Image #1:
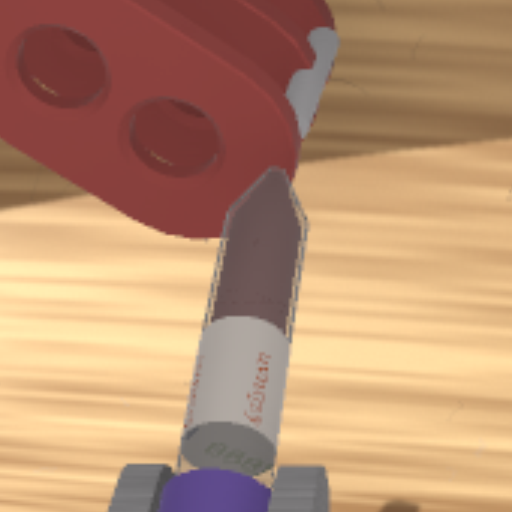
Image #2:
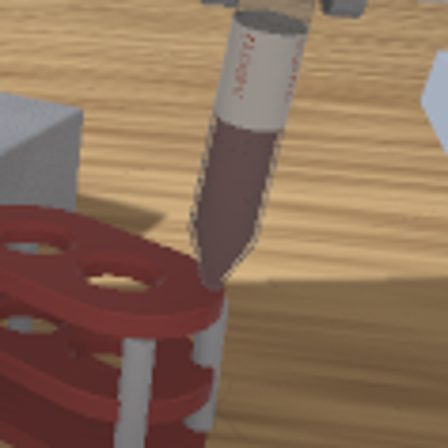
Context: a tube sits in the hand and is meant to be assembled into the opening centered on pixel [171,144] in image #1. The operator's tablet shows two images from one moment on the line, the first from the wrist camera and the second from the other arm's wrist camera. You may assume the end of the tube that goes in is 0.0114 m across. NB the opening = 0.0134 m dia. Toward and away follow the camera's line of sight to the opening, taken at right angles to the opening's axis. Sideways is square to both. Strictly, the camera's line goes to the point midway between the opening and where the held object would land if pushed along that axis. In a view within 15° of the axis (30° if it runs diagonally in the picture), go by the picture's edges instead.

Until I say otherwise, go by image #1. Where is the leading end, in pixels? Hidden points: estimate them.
(276, 173)

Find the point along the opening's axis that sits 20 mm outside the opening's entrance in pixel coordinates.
(130, 231)

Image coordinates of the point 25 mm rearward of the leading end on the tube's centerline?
(252, 304)

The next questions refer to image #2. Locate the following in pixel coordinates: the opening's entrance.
(119, 270)

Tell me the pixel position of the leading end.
(210, 285)

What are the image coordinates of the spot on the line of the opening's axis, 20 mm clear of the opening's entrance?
(129, 163)

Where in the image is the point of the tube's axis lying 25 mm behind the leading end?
(240, 154)

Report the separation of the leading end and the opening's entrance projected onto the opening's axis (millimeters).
1

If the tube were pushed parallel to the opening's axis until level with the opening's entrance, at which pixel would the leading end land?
(210, 289)

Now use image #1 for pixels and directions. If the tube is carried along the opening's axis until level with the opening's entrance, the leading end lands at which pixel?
(277, 170)

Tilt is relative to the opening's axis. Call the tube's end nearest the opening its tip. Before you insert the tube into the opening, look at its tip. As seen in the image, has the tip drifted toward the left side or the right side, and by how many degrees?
The left side, 6 degrees

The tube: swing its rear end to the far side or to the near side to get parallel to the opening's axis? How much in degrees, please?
4 degrees to the near side

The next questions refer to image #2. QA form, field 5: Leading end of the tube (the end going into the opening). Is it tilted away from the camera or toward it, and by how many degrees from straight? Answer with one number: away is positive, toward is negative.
6°

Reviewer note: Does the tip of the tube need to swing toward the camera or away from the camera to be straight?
The tip needs to swing 6° toward the camera.

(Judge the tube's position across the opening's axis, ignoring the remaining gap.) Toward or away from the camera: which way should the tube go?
Away from the camera

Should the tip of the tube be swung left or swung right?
It should be swung right.

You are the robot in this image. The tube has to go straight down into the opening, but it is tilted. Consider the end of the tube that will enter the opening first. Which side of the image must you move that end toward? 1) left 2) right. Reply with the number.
2
